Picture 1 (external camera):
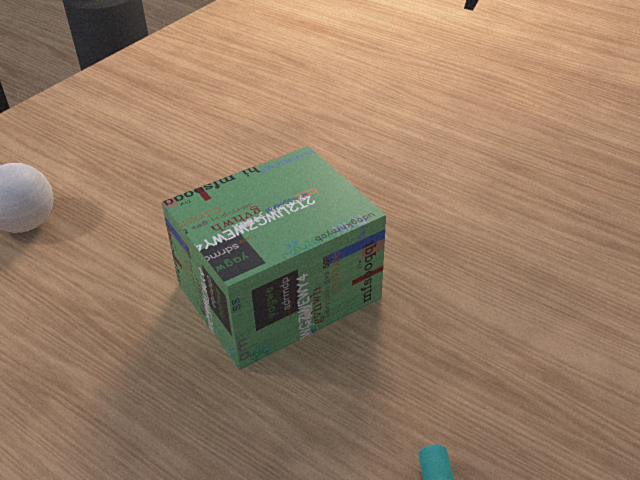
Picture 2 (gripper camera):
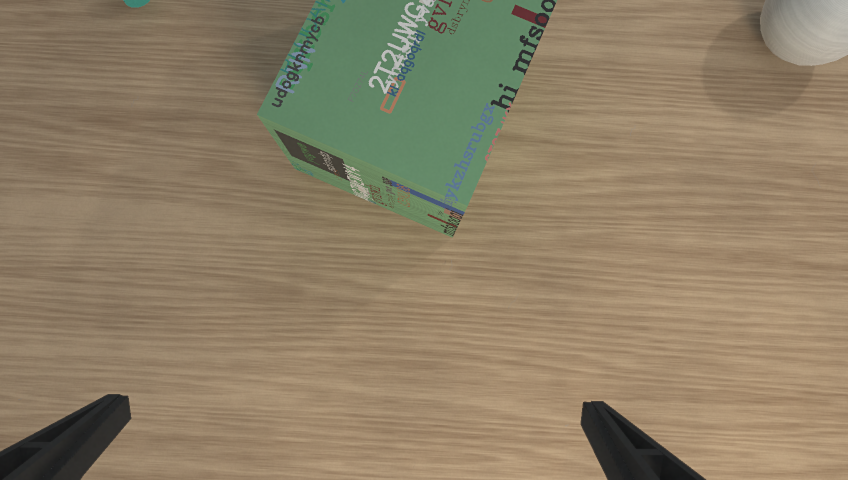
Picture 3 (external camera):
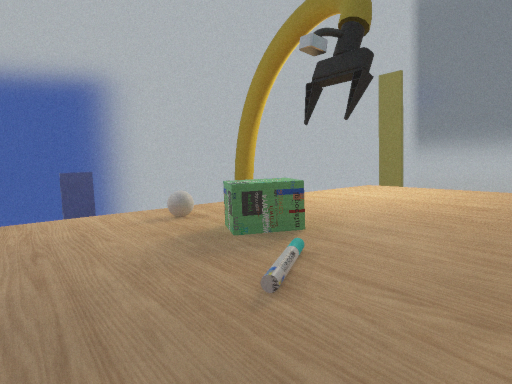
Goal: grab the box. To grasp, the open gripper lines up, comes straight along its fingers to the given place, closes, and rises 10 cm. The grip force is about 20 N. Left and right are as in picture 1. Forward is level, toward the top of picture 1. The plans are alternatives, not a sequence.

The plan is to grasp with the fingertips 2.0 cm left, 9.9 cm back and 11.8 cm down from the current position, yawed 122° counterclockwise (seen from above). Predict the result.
It slips out as the fingers close.

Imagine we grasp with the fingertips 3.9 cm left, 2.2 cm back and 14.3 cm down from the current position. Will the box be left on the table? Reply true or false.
true

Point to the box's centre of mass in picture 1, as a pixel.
[275, 252]
